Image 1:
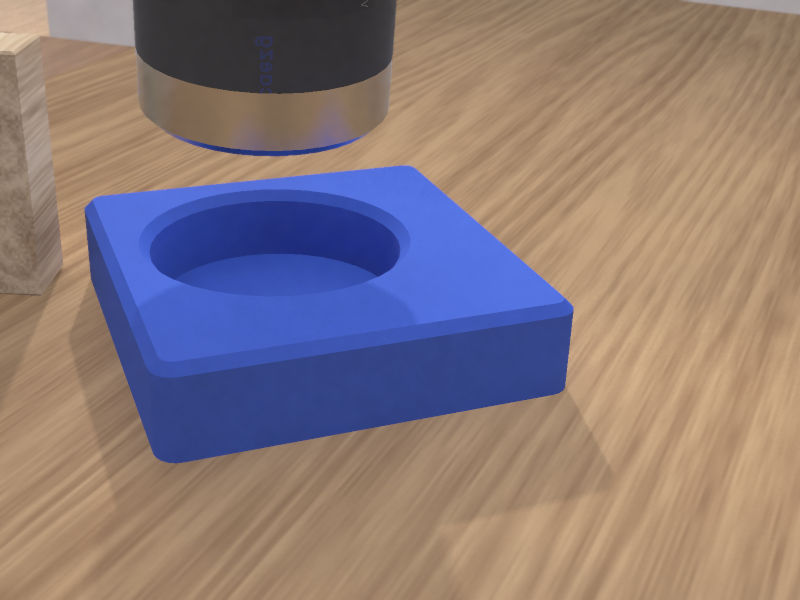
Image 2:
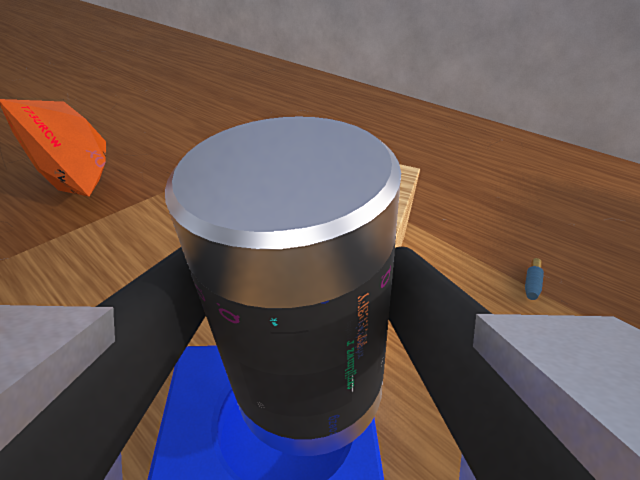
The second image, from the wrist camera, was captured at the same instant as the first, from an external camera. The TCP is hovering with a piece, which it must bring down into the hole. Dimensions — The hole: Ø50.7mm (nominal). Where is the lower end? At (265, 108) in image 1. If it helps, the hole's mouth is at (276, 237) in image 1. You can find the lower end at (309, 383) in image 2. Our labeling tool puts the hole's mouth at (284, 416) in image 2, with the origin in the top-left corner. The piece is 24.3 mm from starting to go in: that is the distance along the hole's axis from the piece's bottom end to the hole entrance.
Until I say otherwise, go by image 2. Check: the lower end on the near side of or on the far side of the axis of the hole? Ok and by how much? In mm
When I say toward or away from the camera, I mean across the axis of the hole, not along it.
0 mm
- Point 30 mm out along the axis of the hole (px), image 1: (274, 93)
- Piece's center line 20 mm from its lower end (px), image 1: (266, 10)
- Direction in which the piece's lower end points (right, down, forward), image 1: [-0.07, 0.85, 0.52]
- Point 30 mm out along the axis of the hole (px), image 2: (283, 373)
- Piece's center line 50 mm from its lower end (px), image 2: (297, 283)
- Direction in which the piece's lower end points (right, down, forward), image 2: [0.05, 0.76, 0.64]
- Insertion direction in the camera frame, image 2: [-0.05, 0.77, 0.64]
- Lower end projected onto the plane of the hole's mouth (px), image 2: (307, 417)
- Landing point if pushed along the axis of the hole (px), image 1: (267, 220)
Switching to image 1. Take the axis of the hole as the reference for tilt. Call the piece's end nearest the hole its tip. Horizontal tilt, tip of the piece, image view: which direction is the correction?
Right
